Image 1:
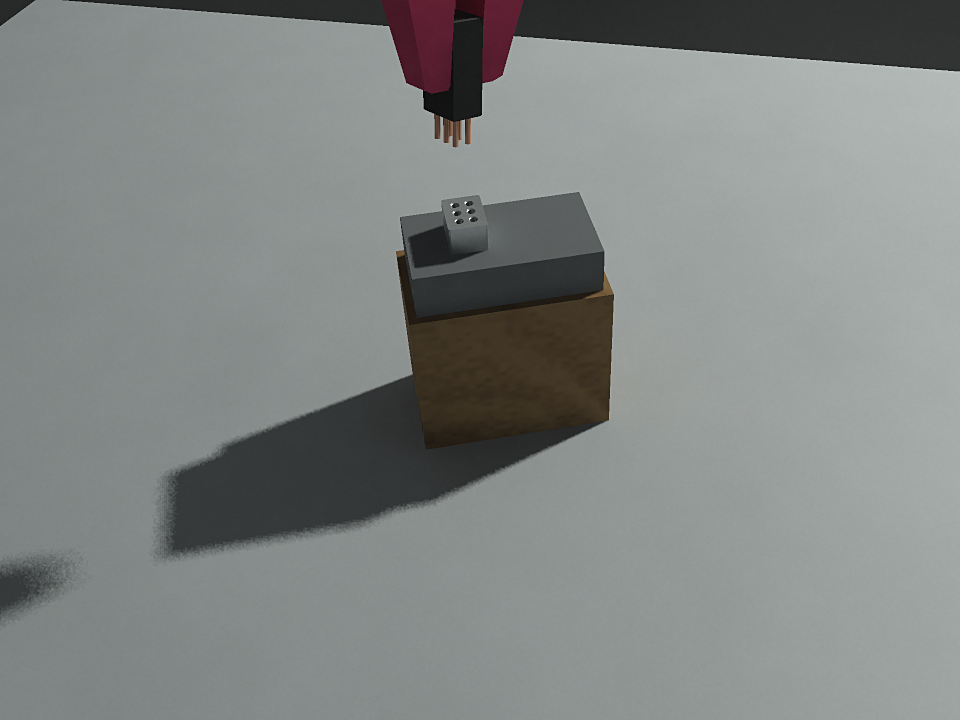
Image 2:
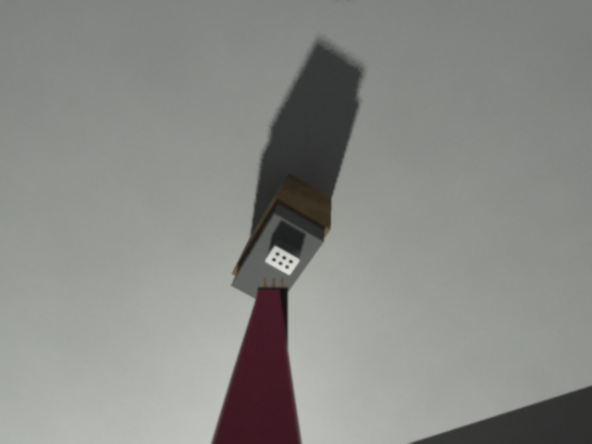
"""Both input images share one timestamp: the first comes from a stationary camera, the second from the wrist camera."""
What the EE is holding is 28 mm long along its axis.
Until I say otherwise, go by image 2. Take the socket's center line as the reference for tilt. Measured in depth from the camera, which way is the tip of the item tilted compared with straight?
Toward the camera
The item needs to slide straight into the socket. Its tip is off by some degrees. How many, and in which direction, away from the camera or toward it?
9 degrees, toward the camera.
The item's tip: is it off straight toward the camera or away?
Toward, by 9°.
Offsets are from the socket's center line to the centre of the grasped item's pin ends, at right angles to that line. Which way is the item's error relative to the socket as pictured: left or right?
Left
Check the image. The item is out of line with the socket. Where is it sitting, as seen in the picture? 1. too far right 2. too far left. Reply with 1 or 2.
2
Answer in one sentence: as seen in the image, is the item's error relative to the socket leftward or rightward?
Its error is leftward.
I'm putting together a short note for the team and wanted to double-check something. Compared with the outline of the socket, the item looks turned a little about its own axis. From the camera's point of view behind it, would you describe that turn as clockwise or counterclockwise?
Counterclockwise
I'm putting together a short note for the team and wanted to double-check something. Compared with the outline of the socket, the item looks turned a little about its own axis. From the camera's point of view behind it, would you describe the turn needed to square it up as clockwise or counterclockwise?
Clockwise
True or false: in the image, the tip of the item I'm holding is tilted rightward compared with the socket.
False
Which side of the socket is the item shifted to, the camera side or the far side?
The camera side, 1.9 mm.
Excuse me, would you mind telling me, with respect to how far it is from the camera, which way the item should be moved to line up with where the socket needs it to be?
Farther from the camera
